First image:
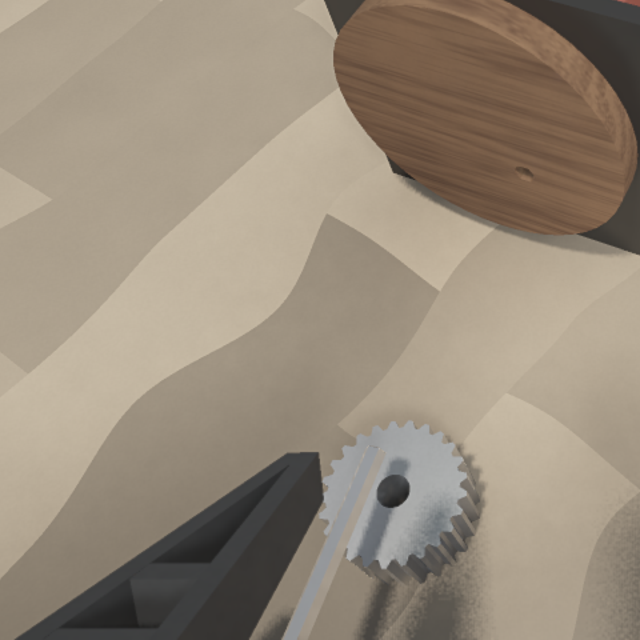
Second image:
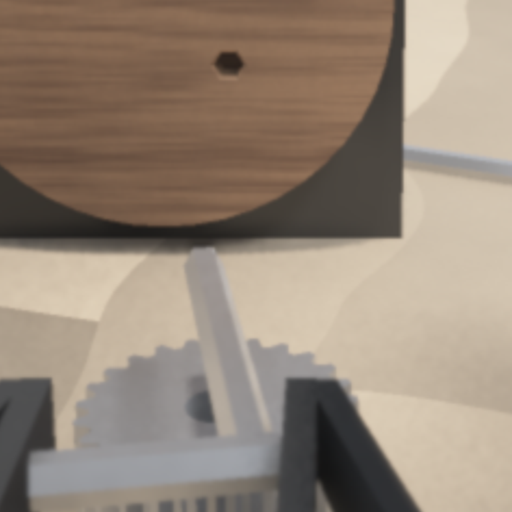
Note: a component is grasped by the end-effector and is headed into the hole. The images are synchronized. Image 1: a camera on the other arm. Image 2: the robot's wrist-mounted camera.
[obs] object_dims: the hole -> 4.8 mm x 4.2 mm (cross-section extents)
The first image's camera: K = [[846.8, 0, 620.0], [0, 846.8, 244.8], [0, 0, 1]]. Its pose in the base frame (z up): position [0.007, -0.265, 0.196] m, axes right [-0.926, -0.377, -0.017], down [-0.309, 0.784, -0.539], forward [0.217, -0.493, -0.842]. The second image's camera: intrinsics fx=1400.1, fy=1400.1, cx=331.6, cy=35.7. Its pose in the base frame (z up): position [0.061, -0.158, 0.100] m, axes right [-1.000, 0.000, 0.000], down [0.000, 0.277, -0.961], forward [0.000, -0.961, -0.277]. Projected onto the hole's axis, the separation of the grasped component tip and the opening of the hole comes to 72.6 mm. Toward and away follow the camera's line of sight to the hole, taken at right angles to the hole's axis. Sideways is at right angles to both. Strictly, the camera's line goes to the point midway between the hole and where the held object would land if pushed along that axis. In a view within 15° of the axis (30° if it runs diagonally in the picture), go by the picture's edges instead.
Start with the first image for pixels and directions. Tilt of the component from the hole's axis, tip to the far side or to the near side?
far side

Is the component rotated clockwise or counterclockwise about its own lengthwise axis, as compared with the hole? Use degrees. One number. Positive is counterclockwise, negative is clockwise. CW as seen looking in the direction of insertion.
0.0

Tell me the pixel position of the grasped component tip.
(376, 450)

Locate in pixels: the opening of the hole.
(524, 174)

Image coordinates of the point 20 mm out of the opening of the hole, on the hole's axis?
(486, 238)

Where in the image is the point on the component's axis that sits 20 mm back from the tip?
(333, 549)

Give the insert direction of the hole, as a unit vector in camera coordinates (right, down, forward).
[0.38, -0.78, 0.49]

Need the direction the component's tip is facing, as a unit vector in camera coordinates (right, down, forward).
[0.21, -0.76, 0.62]

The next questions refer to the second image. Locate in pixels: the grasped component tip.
(203, 263)

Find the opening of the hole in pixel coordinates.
(228, 65)

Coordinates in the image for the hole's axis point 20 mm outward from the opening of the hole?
(218, 106)

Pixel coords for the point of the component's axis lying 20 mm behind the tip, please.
(219, 331)

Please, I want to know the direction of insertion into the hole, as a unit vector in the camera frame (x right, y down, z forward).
[0.00, -0.28, 0.96]

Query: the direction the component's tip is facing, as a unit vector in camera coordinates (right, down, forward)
[-0.17, -0.16, 0.97]

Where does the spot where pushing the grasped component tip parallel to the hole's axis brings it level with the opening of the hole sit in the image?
(243, 65)

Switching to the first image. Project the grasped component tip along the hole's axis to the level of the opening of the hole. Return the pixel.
(533, 177)
